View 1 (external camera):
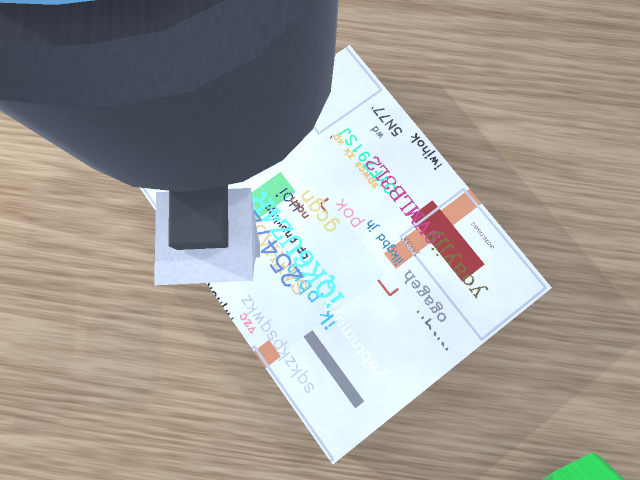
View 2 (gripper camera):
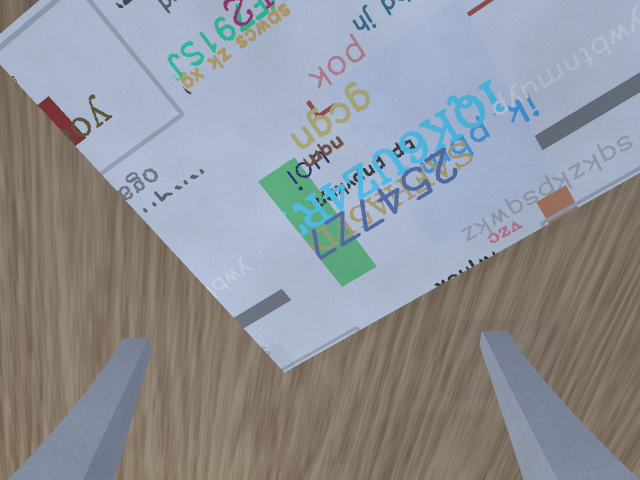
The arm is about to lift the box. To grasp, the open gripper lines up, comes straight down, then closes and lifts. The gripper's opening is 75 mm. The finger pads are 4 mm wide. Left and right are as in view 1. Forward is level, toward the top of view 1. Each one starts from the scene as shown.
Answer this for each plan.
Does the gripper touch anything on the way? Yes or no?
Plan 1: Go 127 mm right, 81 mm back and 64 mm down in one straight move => No
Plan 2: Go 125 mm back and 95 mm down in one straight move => Yes
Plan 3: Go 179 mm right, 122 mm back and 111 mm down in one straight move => Yes
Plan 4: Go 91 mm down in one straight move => Yes
